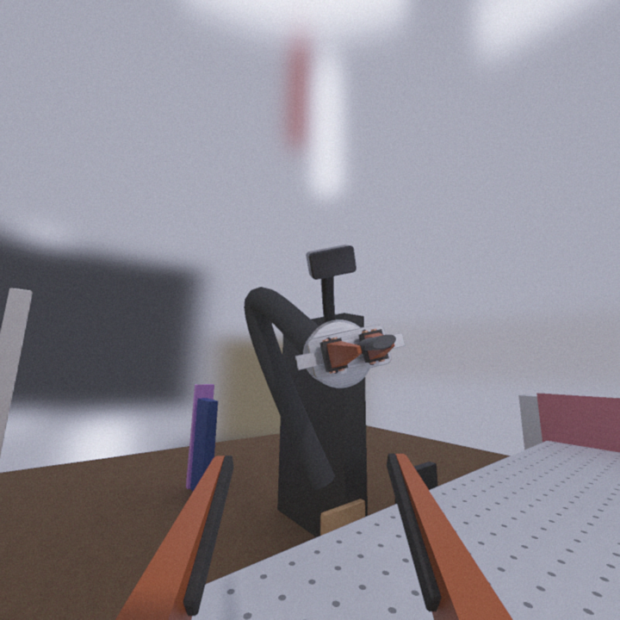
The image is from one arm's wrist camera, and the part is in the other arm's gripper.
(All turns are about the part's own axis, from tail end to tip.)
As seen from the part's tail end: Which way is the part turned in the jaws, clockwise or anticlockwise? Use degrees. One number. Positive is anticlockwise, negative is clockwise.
-8

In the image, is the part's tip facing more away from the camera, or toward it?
Toward

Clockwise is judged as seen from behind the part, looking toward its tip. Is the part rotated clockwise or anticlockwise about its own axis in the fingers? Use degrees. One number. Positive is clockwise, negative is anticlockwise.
+8
